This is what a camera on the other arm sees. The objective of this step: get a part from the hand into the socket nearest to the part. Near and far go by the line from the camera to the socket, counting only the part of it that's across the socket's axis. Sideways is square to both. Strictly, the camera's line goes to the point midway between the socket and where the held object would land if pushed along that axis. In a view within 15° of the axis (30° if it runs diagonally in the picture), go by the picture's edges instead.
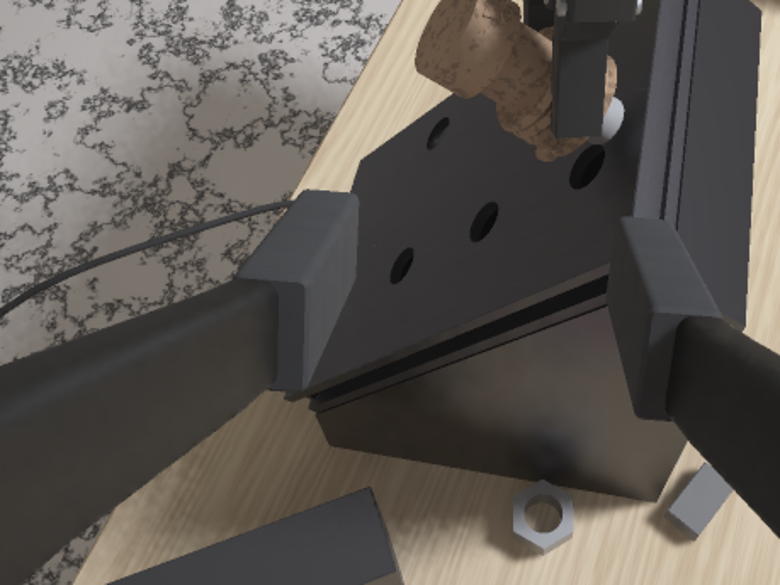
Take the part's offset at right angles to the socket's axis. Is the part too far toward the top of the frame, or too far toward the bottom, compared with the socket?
Too far toward the top
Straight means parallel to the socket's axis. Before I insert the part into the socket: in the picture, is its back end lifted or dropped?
Dropped
